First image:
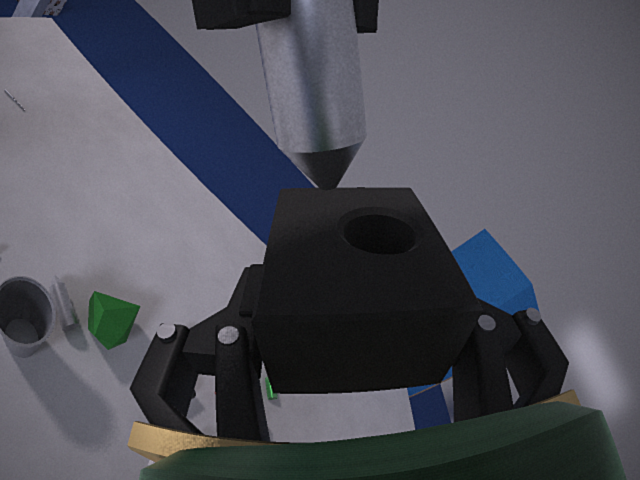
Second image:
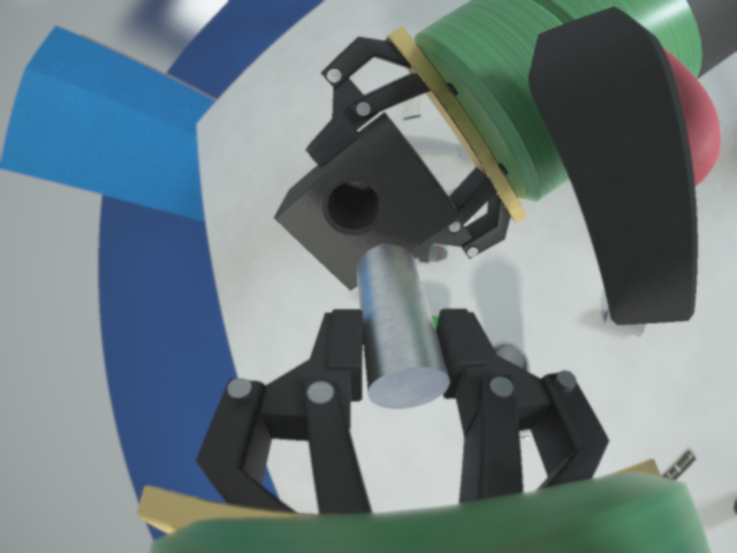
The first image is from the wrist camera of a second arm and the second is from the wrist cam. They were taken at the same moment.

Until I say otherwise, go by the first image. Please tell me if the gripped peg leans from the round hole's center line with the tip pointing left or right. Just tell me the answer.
right

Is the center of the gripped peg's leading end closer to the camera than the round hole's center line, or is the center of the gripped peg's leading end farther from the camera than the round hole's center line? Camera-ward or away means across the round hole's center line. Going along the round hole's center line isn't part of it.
closer

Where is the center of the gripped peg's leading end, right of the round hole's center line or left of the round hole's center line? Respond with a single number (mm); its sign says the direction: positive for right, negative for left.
-12
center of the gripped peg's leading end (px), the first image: (328,186)
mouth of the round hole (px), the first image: (380,227)
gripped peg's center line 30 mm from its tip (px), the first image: (308,40)
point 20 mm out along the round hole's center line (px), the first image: (389,146)
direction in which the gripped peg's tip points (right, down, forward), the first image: [0.13, 0.81, 0.57]
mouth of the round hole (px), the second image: (353,208)
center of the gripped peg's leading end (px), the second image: (381,248)
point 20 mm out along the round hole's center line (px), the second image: (351,236)
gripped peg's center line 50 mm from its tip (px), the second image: (408,386)
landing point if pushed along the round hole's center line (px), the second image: (380,231)
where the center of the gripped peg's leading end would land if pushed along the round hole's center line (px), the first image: (328,232)

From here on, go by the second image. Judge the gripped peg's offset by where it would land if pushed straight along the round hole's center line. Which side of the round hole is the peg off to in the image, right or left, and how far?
Right, 9 mm

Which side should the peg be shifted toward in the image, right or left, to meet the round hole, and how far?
Left, 9 mm
